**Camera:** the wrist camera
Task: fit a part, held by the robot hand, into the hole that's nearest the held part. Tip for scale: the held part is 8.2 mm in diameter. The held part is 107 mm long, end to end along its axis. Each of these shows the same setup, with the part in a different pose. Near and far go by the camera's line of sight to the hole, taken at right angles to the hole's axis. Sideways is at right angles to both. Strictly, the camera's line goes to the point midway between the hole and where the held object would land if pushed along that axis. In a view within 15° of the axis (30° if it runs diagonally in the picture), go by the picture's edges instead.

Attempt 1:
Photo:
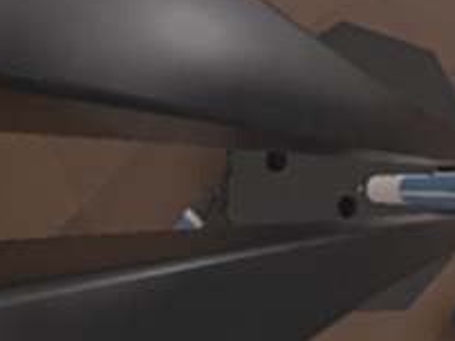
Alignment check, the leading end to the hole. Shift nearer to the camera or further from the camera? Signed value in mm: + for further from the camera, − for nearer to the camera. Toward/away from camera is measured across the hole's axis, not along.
1
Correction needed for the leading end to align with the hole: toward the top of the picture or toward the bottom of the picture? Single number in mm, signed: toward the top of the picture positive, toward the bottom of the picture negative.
-6
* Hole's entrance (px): (347, 207)

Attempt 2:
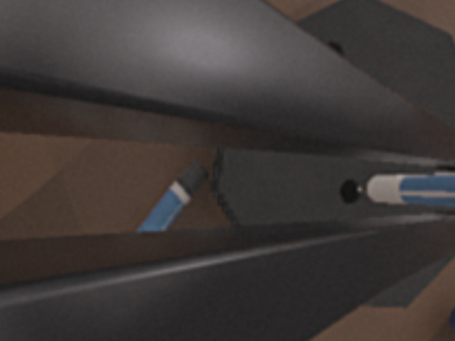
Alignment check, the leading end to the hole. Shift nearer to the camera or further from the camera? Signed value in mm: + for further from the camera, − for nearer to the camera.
-4
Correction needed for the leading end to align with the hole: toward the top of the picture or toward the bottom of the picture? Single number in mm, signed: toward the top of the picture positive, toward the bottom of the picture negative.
-1
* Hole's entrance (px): (350, 191)

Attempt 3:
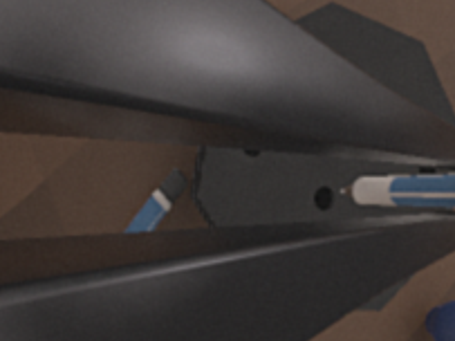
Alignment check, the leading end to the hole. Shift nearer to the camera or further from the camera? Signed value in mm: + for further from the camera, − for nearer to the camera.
-2
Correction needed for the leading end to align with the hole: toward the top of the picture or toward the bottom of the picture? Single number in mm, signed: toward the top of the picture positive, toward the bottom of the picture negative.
-3
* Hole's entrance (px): (324, 198)

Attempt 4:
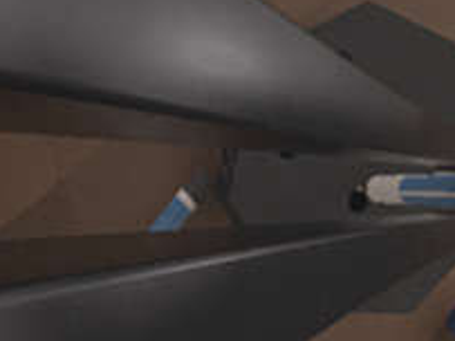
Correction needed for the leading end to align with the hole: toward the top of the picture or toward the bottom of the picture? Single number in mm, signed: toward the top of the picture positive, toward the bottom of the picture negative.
-4
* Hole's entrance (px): (358, 201)

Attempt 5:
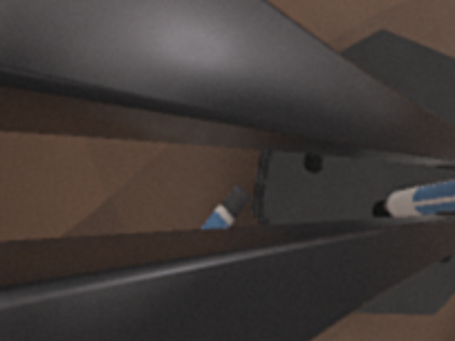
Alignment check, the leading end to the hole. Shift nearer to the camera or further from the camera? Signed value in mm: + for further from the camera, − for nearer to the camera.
4
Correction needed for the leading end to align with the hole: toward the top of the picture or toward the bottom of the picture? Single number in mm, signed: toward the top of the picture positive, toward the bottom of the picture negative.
-2
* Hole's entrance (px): (381, 211)

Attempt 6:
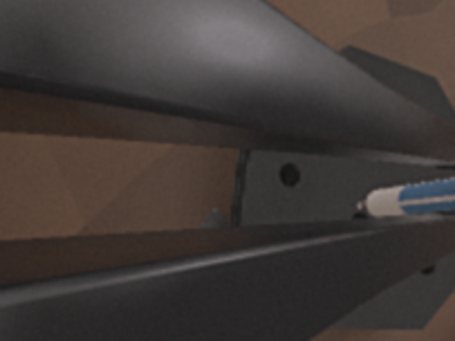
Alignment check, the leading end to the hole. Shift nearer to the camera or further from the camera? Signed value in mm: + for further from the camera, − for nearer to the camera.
5
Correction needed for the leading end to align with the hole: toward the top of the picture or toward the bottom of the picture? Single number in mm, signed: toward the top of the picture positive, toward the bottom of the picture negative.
-6
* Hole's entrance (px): (360, 223)

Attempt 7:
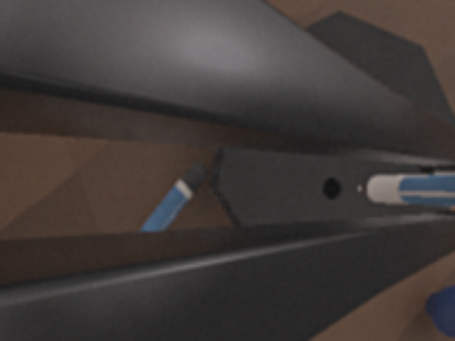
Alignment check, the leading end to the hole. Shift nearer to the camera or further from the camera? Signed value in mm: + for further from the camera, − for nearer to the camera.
0
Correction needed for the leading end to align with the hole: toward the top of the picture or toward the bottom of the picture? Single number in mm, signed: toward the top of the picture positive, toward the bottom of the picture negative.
0
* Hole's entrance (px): (332, 188)

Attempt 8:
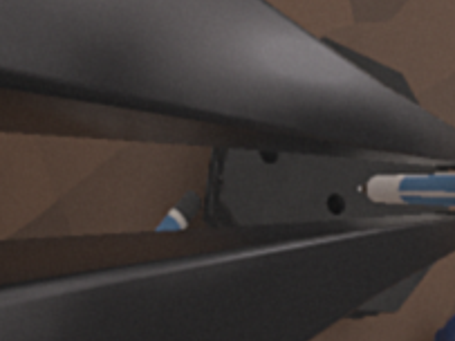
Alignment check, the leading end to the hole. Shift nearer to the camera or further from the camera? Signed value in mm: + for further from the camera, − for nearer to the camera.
2
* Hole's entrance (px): (336, 204)
